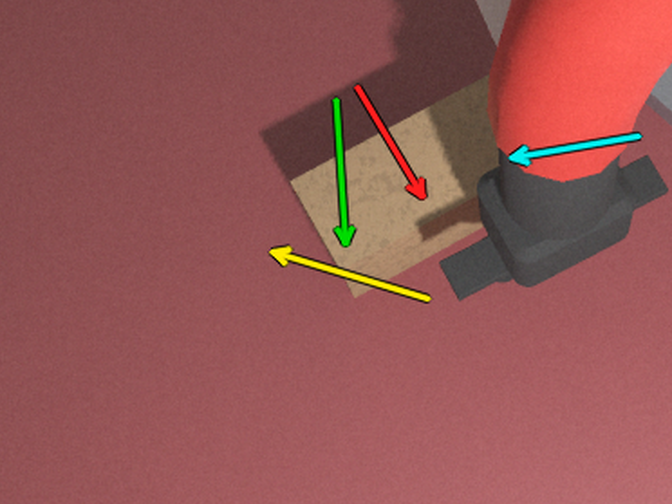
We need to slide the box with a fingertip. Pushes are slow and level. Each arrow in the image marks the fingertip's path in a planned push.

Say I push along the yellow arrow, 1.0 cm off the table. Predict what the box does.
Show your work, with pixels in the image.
The push goes from (427, 298) to (273, 252).
In the image, it goes mostly left.
The center of mass is at (420, 188). Projected to the push's height, it's at (422, 198).
The push's line passes below the center of mass.
Pushing left, below the center of mass, turns it clockwise.
Answer: It slides, and turns clockwise by about 30° (seen from above).
